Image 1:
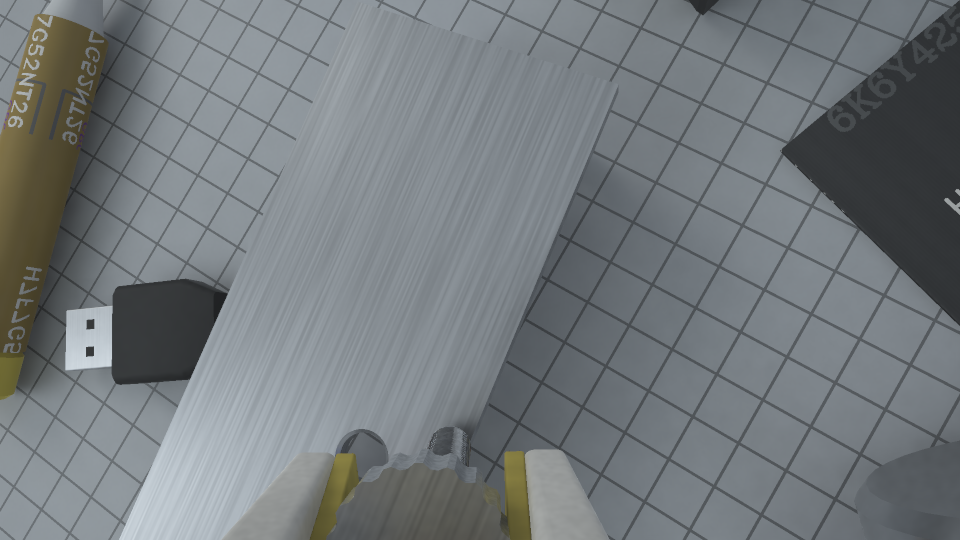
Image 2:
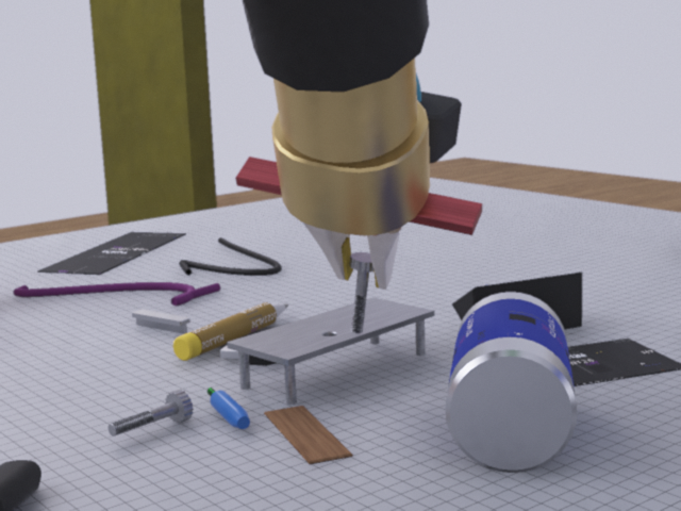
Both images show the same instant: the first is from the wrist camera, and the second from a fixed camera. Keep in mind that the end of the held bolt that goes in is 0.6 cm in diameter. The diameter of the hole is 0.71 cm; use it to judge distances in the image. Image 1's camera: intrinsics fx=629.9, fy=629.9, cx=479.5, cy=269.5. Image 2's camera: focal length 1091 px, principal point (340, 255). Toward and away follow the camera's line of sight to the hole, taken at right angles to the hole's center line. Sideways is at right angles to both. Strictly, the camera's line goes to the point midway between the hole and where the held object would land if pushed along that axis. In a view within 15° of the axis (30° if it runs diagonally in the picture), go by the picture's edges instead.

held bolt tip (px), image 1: (449, 446)
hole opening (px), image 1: (361, 458)
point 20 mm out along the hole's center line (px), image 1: (296, 485)
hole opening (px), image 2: (329, 334)
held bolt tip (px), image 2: (356, 331)
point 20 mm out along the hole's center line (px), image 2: (328, 295)
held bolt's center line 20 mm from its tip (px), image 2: (361, 293)
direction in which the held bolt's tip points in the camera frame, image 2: [-0.10, 0.93, 0.35]
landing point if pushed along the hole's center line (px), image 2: (356, 334)
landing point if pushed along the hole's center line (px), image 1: (452, 444)
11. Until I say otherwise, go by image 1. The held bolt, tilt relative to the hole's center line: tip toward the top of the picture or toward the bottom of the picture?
up
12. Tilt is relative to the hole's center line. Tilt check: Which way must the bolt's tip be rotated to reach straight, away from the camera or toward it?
The tip must be rotated 7° toward the camera.
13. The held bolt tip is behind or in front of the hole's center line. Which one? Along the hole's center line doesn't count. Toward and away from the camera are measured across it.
in front
